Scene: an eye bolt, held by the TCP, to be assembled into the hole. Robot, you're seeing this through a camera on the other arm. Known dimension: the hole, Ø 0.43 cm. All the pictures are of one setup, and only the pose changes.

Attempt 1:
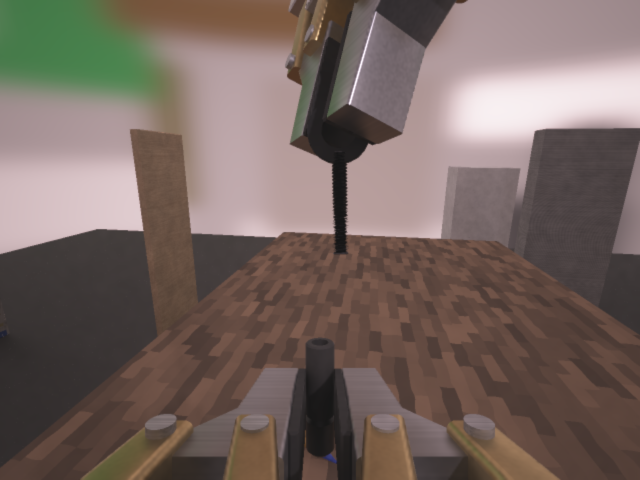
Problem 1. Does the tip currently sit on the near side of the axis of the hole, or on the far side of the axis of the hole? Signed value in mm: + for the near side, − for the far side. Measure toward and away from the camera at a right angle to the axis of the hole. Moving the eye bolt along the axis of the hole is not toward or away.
2
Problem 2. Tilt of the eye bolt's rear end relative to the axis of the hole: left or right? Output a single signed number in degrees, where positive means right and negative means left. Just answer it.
-1
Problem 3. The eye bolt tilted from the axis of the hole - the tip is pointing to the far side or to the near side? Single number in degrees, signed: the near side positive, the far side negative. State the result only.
3
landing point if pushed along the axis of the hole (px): (340, 345)

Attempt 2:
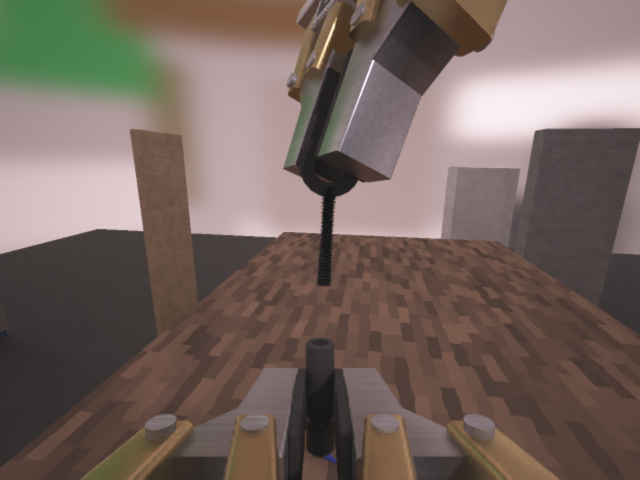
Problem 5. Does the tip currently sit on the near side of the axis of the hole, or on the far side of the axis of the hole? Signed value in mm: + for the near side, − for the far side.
0
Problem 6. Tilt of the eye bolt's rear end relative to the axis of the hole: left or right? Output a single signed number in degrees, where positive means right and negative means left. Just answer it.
3
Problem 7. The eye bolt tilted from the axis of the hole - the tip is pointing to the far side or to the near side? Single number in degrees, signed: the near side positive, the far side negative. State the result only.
0
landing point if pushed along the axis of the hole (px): (323, 341)

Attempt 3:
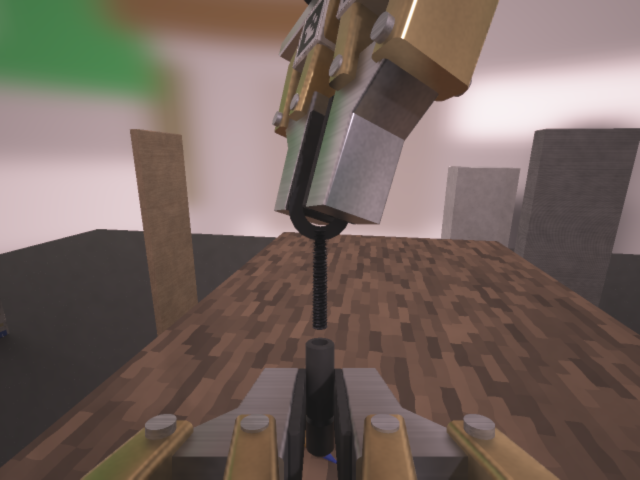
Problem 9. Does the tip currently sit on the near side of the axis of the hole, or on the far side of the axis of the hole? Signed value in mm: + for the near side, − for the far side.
0
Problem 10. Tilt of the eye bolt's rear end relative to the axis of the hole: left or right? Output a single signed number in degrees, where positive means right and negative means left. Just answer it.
0
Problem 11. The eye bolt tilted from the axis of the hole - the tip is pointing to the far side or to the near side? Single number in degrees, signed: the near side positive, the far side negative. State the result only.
0
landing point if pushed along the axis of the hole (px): (319, 342)

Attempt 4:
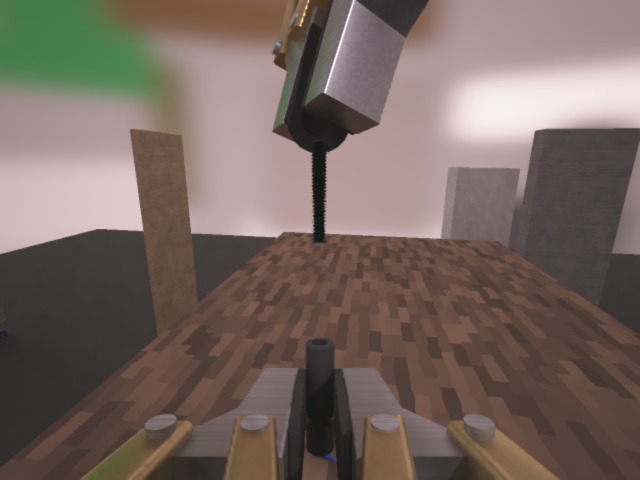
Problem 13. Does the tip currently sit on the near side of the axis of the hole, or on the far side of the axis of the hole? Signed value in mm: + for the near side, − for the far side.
0
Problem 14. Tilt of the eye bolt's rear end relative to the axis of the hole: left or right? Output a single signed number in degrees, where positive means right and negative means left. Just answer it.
0
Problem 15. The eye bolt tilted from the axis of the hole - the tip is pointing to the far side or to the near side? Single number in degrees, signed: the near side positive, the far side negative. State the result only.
0
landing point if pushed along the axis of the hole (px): (319, 342)

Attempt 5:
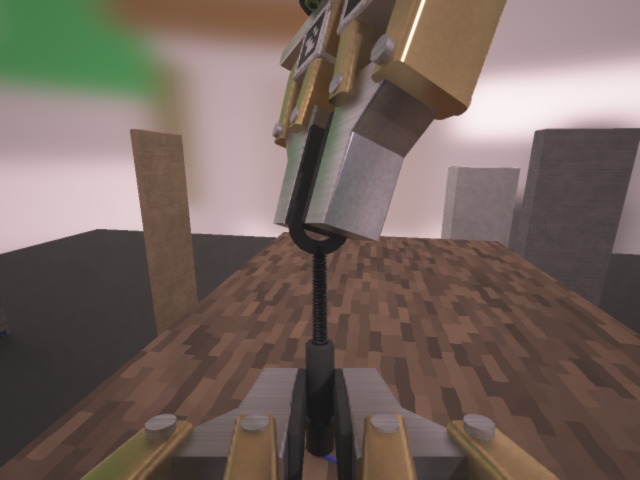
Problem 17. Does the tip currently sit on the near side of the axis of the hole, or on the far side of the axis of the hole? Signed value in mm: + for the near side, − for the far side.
0
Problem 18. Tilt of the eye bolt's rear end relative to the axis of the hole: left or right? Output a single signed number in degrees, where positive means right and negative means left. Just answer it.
0
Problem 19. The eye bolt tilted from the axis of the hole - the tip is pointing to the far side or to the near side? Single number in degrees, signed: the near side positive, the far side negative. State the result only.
0
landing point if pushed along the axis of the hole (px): (319, 342)

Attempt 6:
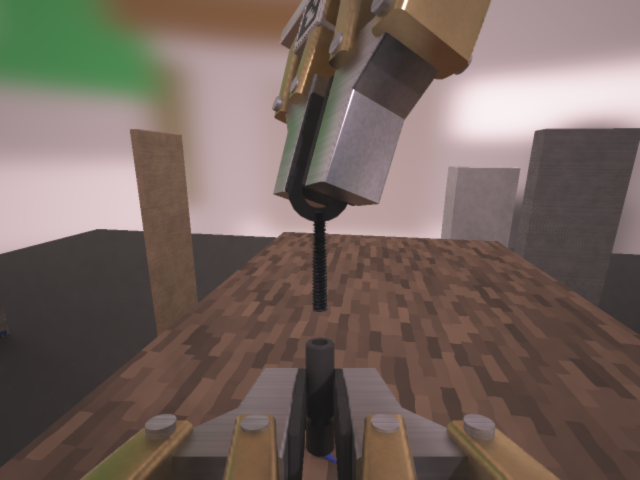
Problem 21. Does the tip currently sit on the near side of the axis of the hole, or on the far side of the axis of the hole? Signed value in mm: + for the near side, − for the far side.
0
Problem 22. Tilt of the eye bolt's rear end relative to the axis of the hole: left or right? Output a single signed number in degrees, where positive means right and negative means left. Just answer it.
0
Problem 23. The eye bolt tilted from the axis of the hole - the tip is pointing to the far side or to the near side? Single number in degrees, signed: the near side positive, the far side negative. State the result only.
0
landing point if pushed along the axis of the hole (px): (319, 342)

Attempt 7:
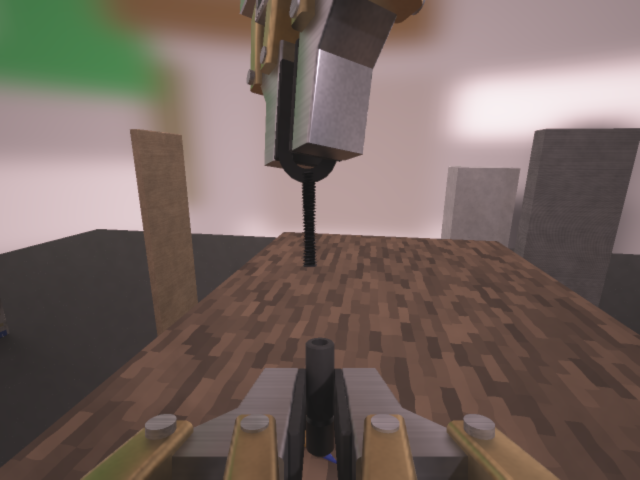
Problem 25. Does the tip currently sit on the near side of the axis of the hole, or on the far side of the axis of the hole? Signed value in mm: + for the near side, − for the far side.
-5
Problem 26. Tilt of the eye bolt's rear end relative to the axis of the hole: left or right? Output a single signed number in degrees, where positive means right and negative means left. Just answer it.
-1
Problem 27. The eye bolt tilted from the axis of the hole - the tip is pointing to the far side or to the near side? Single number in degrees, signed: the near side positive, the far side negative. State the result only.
2
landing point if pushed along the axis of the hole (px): (310, 335)
